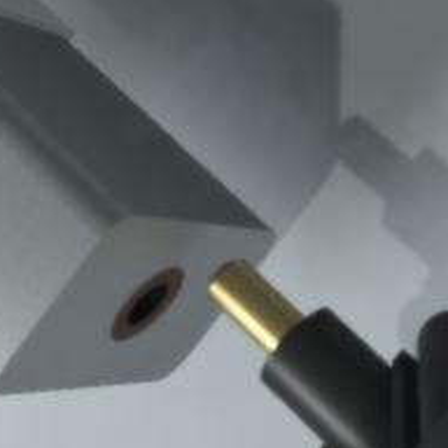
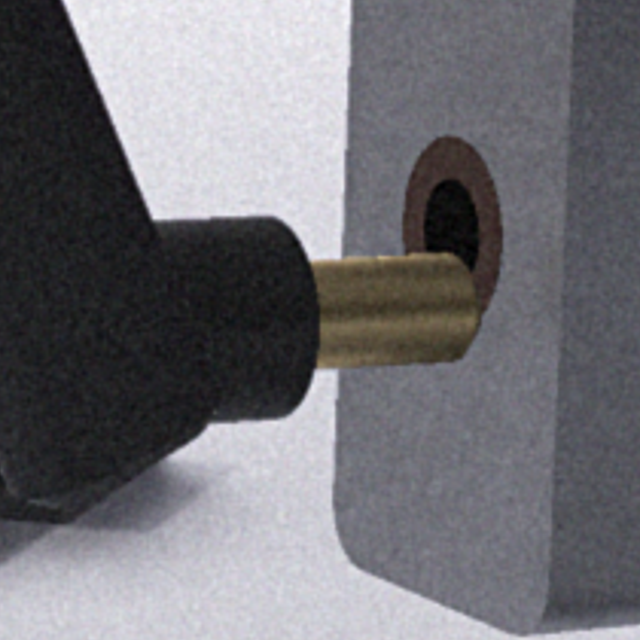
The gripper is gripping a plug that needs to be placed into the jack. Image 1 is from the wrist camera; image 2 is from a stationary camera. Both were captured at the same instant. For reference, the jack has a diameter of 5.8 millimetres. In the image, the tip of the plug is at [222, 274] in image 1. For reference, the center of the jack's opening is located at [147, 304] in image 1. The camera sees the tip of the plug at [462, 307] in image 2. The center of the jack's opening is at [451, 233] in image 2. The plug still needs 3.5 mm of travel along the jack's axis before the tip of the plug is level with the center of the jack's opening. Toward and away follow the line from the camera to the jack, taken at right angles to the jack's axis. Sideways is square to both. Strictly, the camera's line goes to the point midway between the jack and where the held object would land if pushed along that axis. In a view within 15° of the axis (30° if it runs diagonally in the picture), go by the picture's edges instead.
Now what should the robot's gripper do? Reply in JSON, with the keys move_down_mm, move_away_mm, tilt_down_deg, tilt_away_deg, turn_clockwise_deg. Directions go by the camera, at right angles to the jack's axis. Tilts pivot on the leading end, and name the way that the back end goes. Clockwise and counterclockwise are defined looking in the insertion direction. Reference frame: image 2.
{"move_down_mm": -3.8, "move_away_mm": 6.7, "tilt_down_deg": 0, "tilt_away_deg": 0, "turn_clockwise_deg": 0}
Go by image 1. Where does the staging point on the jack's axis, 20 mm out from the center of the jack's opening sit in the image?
[280, 437]
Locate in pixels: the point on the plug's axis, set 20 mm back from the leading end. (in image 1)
[359, 406]
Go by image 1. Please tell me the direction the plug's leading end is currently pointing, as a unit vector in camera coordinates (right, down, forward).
[-0.68, -0.61, 0.40]
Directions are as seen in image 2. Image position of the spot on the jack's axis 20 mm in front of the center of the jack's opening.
[108, 248]
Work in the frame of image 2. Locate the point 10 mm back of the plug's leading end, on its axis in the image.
[288, 316]
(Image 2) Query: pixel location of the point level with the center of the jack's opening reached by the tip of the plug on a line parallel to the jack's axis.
[521, 304]
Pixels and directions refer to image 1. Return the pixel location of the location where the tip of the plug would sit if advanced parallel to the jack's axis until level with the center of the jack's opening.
[199, 252]
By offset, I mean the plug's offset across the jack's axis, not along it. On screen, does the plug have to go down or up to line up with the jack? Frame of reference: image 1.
Down
